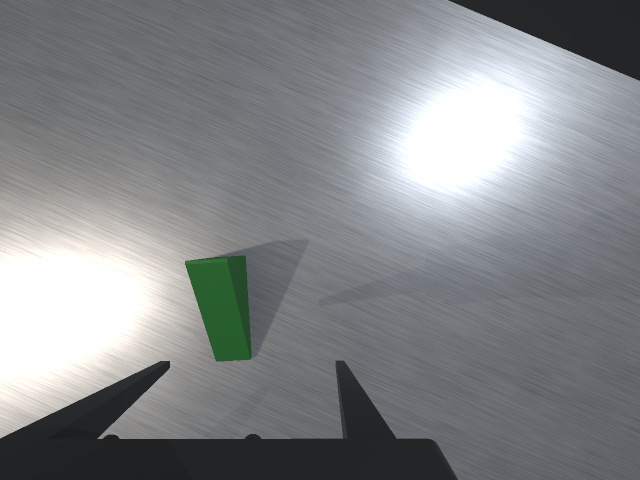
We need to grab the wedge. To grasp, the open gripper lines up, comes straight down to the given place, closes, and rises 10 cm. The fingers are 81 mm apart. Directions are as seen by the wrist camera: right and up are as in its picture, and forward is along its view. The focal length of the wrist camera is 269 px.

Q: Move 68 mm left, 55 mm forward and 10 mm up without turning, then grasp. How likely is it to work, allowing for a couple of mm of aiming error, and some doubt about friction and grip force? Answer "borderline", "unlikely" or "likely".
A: unlikely

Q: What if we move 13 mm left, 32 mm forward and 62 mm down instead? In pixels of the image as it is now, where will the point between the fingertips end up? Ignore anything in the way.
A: [244, 441]

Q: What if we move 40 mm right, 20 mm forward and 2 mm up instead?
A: [333, 345]

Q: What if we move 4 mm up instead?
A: [252, 355]

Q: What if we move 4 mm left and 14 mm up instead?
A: [245, 336]
